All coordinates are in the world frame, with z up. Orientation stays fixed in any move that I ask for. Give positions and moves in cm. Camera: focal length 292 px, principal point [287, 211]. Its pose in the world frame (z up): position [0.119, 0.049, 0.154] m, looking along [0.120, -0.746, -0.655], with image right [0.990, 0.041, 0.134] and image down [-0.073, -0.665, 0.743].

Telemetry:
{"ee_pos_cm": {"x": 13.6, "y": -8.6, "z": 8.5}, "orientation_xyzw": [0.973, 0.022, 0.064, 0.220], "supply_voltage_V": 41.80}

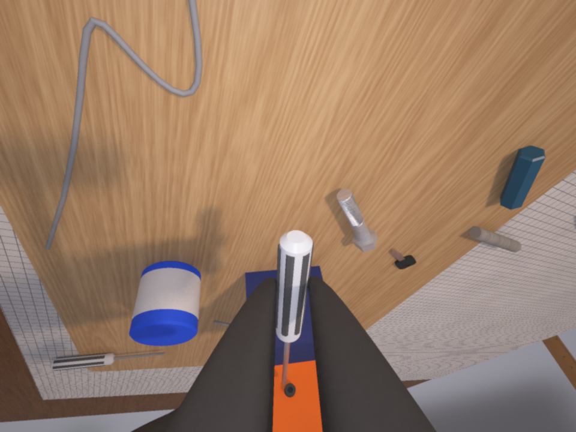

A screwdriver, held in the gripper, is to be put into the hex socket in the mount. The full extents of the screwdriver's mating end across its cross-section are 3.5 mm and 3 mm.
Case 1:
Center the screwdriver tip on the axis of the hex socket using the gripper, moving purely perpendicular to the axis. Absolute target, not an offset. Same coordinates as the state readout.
{"x": 14.0, "y": -8.6, "z": 8.9}
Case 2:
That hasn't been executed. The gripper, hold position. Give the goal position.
{"x": 13.6, "y": -8.6, "z": 8.5}
